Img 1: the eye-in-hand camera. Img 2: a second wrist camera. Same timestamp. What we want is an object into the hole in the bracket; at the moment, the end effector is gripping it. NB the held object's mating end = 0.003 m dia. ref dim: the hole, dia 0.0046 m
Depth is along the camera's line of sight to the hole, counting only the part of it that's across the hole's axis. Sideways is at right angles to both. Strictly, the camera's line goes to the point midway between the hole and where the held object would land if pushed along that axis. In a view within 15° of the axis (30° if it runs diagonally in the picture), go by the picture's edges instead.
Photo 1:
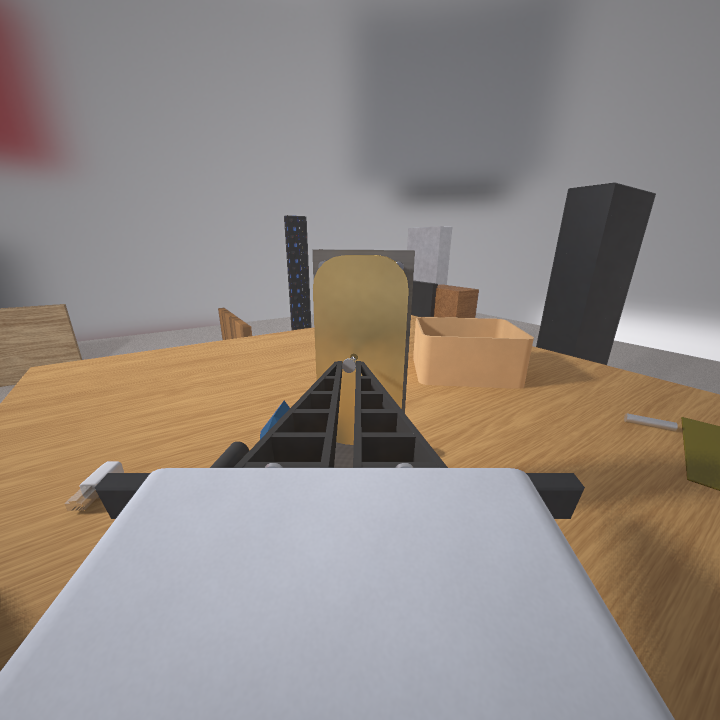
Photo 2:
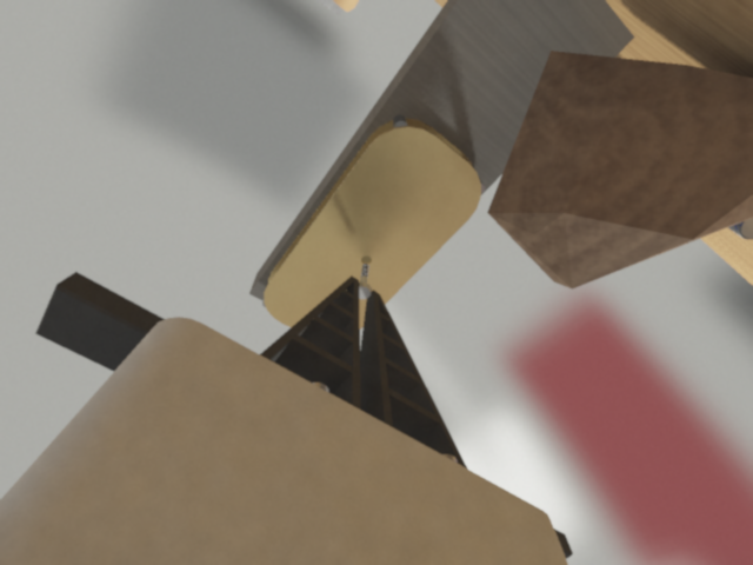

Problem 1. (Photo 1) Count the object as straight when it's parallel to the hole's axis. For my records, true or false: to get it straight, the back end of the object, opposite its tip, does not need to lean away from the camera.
False
